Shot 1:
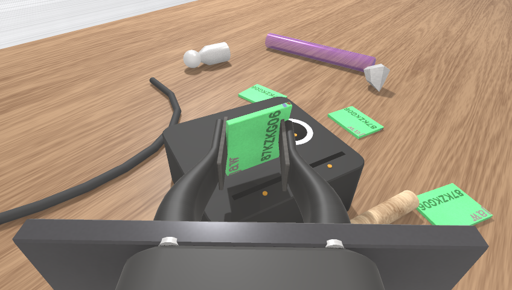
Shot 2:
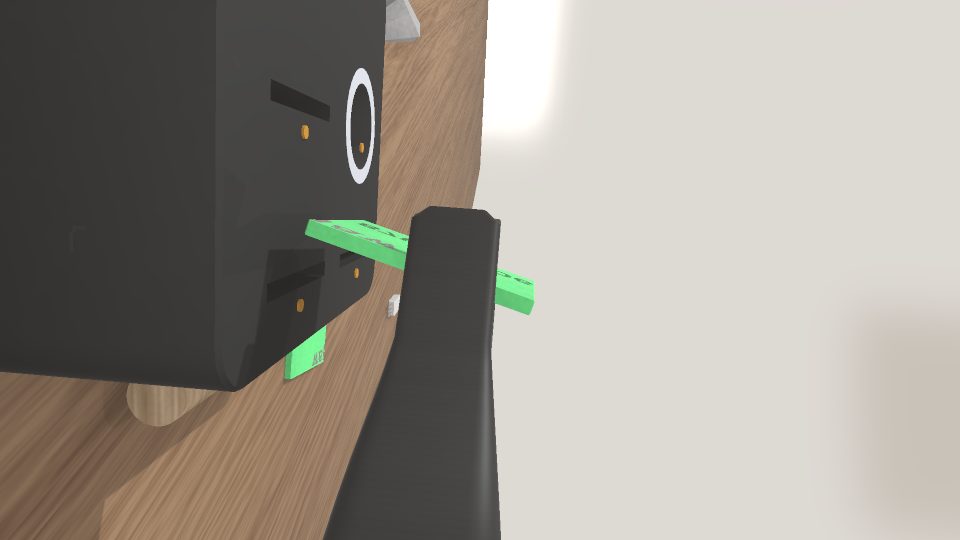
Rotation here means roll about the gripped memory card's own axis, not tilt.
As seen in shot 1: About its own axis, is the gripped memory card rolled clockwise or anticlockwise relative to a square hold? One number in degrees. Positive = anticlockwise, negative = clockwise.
27
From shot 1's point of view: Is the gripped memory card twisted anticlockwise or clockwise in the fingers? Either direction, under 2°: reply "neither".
Anticlockwise
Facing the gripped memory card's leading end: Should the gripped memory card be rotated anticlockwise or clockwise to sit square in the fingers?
Anticlockwise
